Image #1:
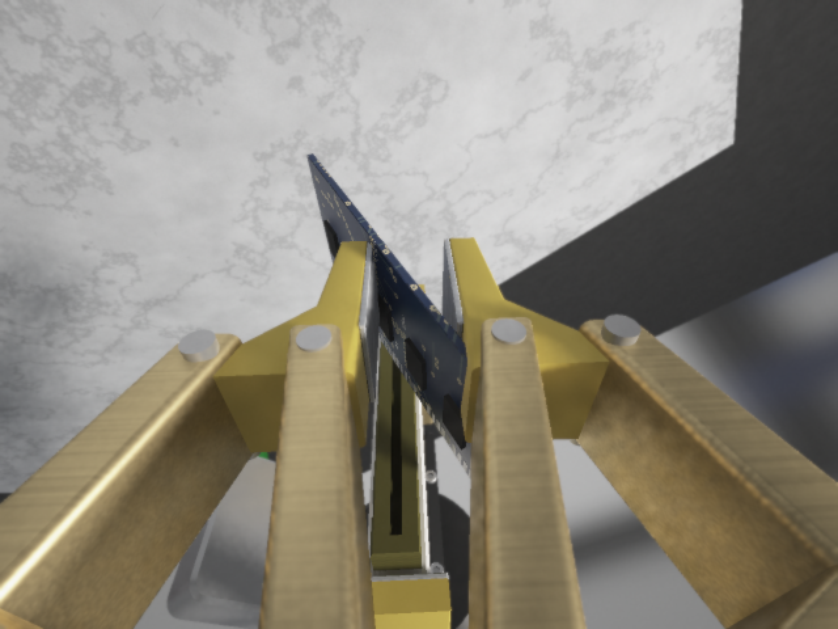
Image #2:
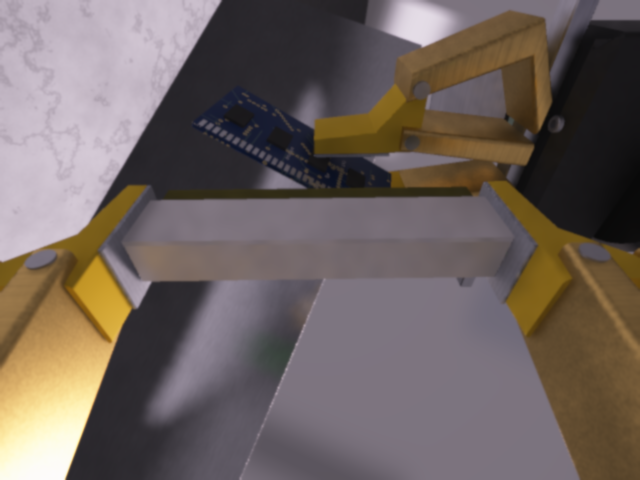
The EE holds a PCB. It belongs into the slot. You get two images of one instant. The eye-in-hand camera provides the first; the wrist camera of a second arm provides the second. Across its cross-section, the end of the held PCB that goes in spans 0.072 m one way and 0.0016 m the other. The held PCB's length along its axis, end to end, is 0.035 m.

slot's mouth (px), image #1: [396, 382]
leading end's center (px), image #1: [393, 354]
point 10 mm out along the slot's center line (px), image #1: [394, 354]
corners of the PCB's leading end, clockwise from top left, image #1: [335, 269], [340, 267], [478, 477], [471, 481]
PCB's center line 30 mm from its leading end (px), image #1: [383, 264]
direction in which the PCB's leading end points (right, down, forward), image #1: [0.02, 0.64, 0.77]
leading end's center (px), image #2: [308, 186]
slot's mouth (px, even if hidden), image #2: [318, 201]
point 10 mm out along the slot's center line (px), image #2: [317, 183]
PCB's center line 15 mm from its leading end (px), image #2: [317, 163]
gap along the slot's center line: 7.3 mm
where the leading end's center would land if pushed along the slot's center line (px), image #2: [308, 200]
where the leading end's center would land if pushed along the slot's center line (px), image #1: [395, 374]
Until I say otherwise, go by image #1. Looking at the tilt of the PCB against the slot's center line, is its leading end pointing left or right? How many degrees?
right, 1.1°
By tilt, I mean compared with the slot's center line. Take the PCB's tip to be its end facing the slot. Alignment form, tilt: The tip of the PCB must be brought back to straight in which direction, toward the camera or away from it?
The tip must be brought back 9.9° toward the camera.
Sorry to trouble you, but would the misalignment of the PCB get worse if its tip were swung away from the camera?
Yes
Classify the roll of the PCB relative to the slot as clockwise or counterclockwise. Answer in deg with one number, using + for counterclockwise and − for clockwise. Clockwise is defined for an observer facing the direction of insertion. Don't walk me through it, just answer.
27.7
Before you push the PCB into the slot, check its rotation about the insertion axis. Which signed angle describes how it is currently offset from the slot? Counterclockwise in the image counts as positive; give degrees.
+27.7°
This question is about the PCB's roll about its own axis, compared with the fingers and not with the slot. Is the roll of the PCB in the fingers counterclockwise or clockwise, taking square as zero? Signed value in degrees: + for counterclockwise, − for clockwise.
27.7
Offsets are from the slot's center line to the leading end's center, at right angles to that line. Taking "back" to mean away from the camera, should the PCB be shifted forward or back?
forward
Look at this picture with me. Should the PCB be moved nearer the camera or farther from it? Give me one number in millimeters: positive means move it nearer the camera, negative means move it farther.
+2.7 mm
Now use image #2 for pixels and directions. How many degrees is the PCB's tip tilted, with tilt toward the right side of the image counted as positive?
-10.0°
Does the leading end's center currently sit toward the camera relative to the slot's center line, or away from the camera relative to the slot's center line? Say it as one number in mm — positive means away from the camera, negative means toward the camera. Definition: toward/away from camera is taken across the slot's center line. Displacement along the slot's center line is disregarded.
-0.3
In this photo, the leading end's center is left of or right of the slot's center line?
left
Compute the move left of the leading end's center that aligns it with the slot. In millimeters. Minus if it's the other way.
-2.7
